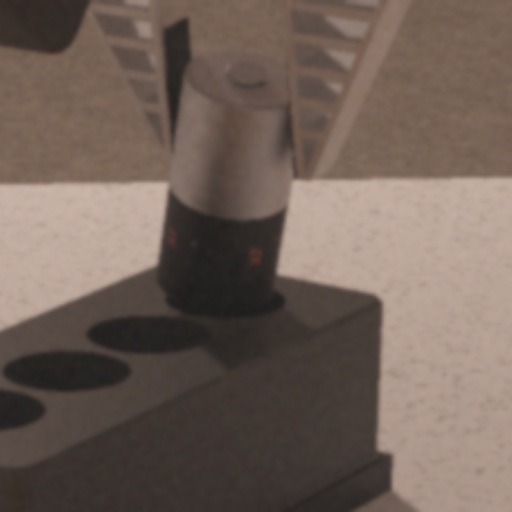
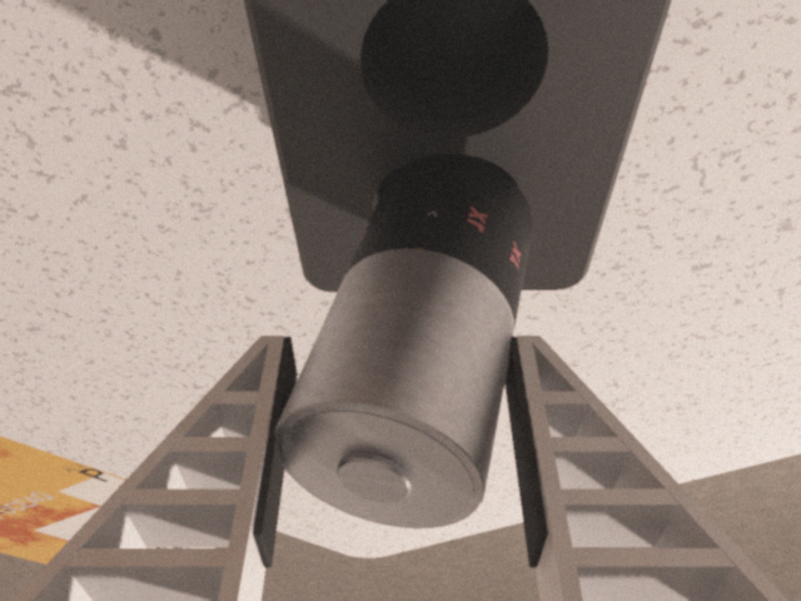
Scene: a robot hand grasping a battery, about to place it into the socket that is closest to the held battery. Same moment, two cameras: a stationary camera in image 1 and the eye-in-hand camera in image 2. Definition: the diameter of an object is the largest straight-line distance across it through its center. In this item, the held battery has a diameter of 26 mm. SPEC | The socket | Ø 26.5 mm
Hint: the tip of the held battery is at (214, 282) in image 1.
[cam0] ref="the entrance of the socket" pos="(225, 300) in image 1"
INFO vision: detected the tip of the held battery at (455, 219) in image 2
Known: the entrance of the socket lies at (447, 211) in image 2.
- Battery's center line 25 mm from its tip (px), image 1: (230, 182)
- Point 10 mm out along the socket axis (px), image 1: (226, 255)
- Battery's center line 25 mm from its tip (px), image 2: (422, 324)
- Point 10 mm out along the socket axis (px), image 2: (449, 255)
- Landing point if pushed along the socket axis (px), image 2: (454, 200)
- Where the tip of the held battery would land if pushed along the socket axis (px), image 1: (214, 302)

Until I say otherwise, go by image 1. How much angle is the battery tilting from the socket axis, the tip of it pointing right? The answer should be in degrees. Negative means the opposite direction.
-7

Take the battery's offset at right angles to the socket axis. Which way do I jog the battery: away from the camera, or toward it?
away

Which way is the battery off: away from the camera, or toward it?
toward

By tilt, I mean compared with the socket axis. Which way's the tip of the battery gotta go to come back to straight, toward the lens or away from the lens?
Toward

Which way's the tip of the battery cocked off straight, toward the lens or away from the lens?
Away
